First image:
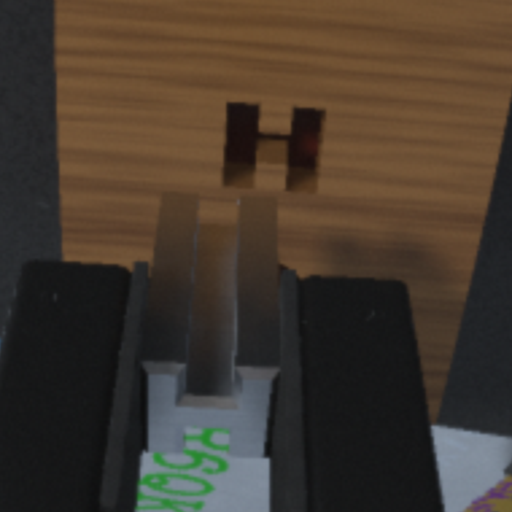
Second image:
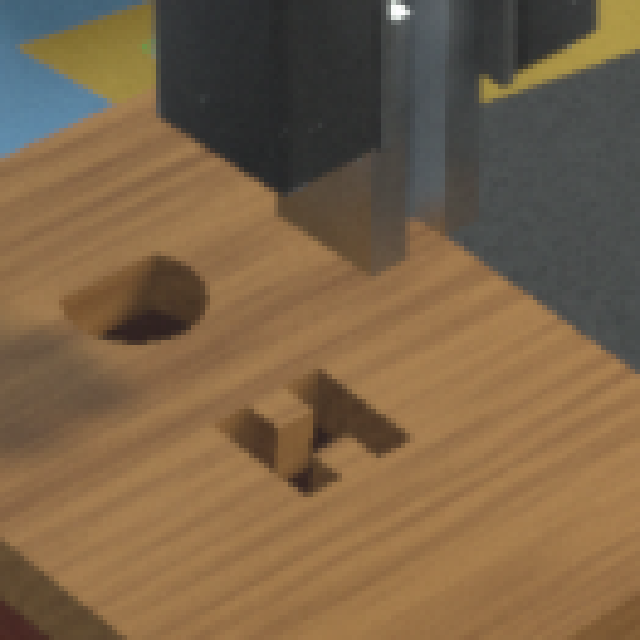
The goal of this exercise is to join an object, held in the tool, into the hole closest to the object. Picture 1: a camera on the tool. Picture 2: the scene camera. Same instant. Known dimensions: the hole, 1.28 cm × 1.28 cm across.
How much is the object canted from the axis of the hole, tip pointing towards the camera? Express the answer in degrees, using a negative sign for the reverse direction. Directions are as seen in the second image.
+1
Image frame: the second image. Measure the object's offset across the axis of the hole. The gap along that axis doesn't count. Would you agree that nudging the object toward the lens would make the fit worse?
No
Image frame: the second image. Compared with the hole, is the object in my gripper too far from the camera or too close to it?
It's too far from the camera.
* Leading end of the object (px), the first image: (217, 235)
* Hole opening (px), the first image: (273, 148)
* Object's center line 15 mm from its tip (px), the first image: (212, 326)
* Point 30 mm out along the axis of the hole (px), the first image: (268, 287)
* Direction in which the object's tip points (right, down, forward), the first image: [-0.01, -0.58, 0.81]
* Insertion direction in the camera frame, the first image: [0.02, -0.53, 0.85]
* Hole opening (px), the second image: (313, 431)
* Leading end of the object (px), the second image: (377, 223)
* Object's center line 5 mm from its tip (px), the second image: (377, 177)
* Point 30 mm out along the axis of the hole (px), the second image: (333, 166)
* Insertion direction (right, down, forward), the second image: [-0.18, 0.81, 0.56]
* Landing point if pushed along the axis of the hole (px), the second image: (362, 404)
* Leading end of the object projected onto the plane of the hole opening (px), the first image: (227, 146)
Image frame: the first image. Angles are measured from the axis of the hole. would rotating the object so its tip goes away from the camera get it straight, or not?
yes
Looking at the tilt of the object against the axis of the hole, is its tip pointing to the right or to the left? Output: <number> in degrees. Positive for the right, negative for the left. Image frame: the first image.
-2
